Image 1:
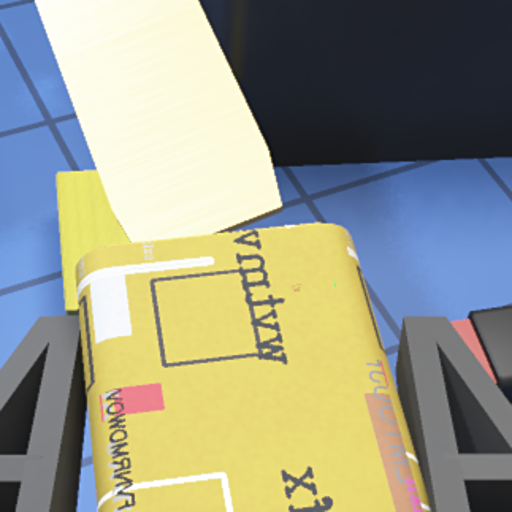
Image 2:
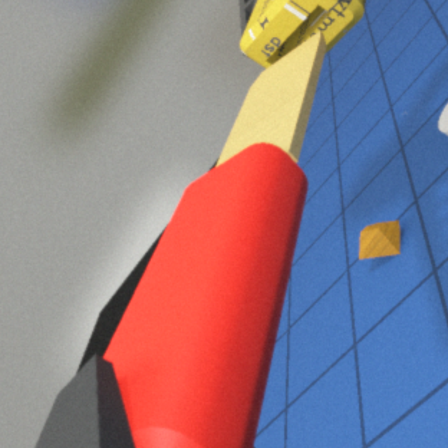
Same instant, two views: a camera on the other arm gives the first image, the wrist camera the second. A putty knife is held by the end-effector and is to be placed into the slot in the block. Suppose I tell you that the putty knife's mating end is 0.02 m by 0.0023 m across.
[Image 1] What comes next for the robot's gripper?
Swing the putty knife's rear end 9.6° to the right and 6.6° away from the viewer, pivoting on its tip. Twist it 12.4° anticlockwise, as seen from its rear end. Then guide it straight in.
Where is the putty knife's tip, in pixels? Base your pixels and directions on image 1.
(213, 235)
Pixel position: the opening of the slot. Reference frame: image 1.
(221, 278)
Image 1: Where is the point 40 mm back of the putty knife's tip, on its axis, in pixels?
(118, 8)
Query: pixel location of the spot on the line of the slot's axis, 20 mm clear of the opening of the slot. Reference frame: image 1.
(197, 156)
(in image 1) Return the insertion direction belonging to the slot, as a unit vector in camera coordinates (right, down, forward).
[0.17, 0.80, -0.58]
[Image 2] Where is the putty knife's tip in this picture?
(292, 53)
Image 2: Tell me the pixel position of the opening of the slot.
(297, 38)
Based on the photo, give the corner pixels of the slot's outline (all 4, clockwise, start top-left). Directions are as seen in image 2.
(318, 4), (331, 13), (277, 69), (265, 60)
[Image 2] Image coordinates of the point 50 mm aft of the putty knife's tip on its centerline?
(252, 167)
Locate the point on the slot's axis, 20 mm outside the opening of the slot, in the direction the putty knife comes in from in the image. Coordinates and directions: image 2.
(281, 88)
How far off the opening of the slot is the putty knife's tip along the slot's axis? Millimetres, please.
6.6 mm
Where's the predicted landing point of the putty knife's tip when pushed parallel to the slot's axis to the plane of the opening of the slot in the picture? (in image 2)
(297, 38)
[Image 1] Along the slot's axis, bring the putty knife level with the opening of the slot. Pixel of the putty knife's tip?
(221, 278)
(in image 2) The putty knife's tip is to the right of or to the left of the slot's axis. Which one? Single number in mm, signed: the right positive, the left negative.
0.0
